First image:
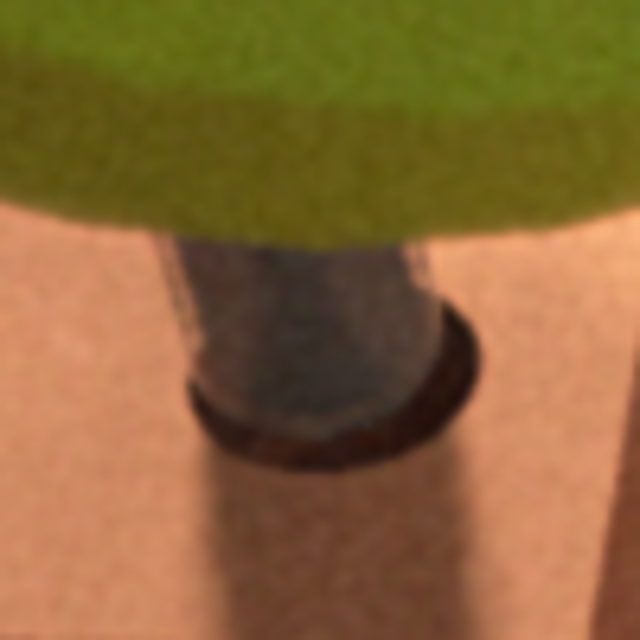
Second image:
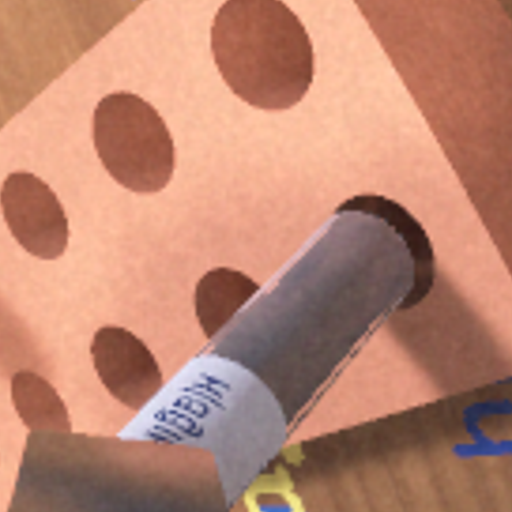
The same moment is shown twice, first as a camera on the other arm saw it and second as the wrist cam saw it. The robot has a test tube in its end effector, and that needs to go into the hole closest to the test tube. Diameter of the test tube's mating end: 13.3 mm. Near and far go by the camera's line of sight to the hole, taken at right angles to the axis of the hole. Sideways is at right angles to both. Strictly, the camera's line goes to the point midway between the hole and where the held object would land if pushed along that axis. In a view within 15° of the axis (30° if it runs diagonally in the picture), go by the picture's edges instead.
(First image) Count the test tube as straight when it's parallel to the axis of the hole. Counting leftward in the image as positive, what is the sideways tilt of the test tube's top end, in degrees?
3°
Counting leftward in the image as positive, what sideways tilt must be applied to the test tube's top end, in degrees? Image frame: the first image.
-3°
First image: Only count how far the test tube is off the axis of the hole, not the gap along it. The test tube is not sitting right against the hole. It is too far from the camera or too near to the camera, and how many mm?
Too far from the camera, by 0.8 mm.
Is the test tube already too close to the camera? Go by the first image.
No
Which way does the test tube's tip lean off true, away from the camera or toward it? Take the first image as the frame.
Away
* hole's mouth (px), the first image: (334, 372)
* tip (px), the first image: (319, 349)
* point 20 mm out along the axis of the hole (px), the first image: (276, 57)
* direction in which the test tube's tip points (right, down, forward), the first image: [0.10, 0.50, 0.86]
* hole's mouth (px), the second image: (380, 253)
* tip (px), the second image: (369, 254)
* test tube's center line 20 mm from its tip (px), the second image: (287, 345)
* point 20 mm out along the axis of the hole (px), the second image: (287, 322)
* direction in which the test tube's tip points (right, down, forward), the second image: [0.60, -0.61, 0.52]
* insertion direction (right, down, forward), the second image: [0.67, -0.49, 0.55]
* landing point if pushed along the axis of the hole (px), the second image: (373, 251)
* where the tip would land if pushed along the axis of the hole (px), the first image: (322, 364)
